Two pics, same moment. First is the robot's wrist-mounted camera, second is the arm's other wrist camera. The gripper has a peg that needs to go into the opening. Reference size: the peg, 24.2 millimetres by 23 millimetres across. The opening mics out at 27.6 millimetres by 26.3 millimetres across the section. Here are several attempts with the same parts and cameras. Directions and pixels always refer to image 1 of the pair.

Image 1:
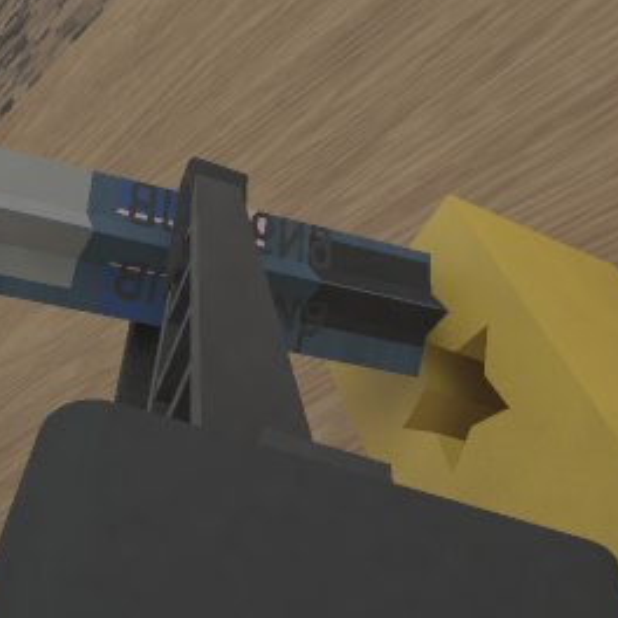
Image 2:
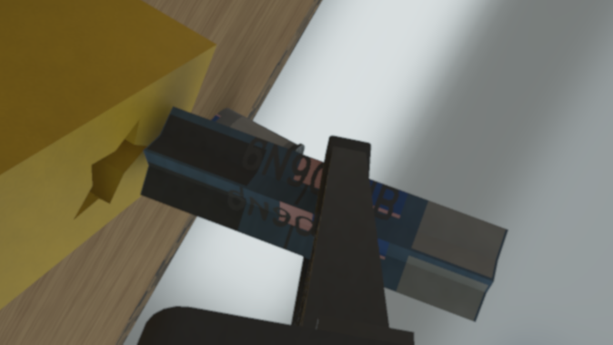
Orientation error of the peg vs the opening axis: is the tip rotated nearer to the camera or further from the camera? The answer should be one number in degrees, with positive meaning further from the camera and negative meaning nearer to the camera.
-9
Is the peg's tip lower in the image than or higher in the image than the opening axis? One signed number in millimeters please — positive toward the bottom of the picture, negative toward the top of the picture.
-11.5
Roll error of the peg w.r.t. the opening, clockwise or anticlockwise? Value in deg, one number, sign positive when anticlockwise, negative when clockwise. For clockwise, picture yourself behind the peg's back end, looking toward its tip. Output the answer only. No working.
8
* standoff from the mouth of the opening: 2.4 mm

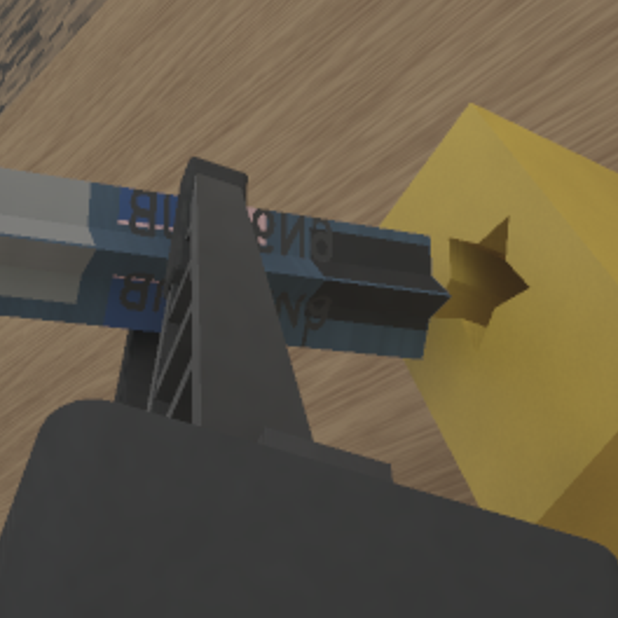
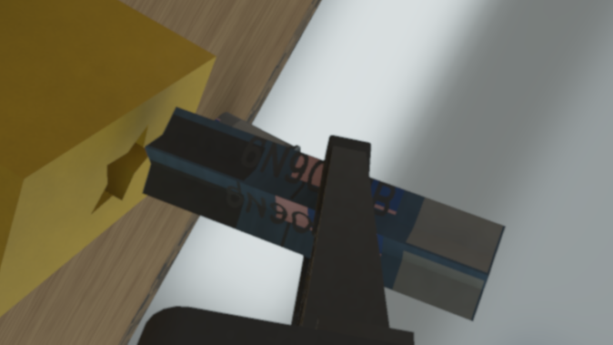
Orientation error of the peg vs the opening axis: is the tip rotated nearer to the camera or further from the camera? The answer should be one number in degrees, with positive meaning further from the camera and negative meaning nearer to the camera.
-5
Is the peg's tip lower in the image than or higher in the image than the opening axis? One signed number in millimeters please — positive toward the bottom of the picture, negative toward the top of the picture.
7.2
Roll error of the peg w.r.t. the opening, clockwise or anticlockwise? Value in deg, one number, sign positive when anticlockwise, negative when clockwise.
5
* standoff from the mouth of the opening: 7.3 mm

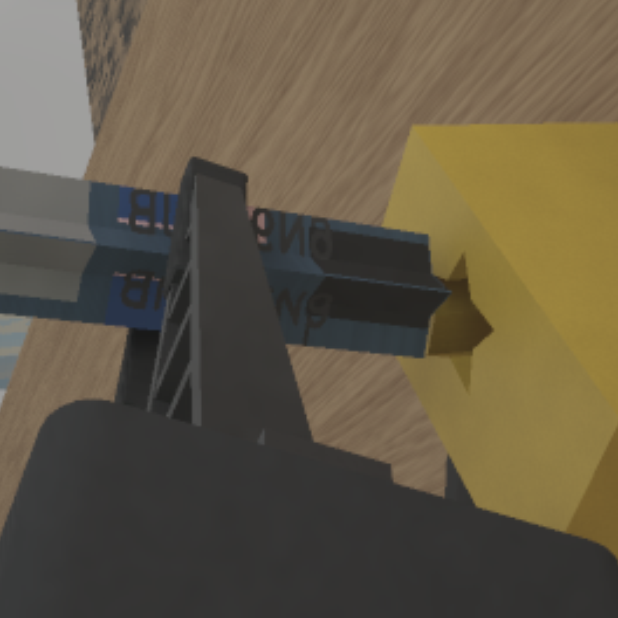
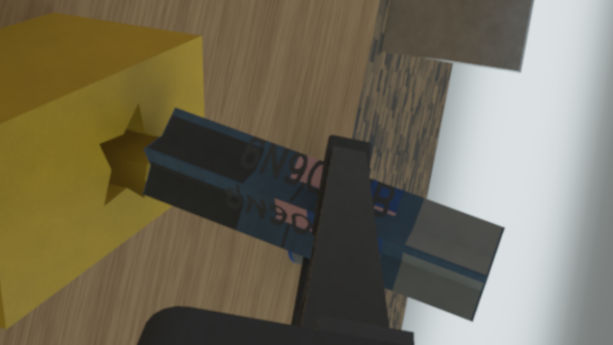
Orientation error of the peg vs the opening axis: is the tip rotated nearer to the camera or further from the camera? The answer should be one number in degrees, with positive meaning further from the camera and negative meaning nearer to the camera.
6
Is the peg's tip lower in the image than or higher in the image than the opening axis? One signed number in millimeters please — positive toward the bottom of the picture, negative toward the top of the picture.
-5.1
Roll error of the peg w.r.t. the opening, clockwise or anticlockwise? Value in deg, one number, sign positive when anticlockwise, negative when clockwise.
10
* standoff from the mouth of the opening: 5.4 mm
